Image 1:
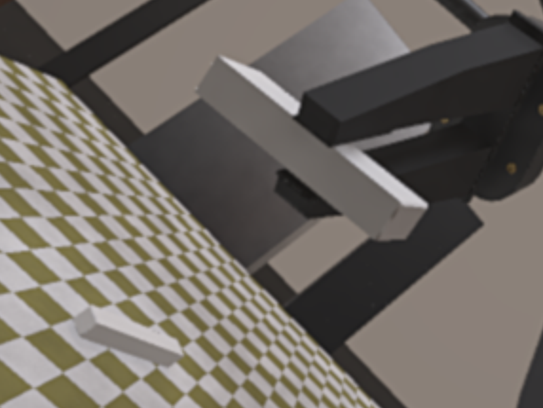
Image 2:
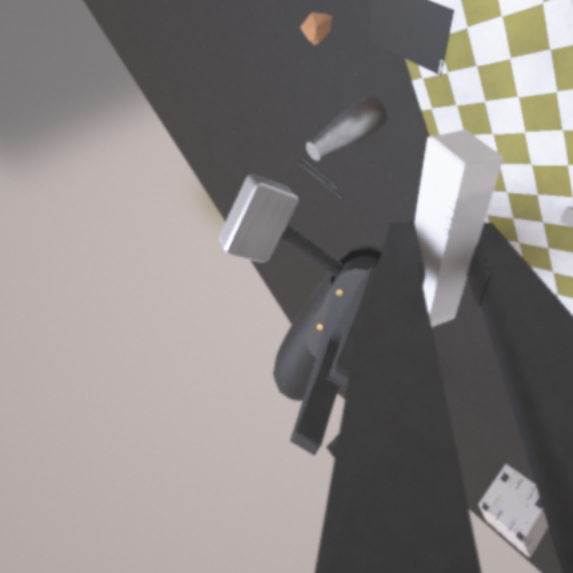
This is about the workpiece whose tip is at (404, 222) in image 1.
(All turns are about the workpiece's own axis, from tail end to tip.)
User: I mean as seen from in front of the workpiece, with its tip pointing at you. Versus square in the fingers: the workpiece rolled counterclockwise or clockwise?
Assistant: clockwise
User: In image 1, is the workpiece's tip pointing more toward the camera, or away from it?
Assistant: toward
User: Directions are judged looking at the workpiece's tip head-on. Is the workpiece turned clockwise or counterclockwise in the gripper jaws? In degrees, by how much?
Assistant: 22.7° clockwise
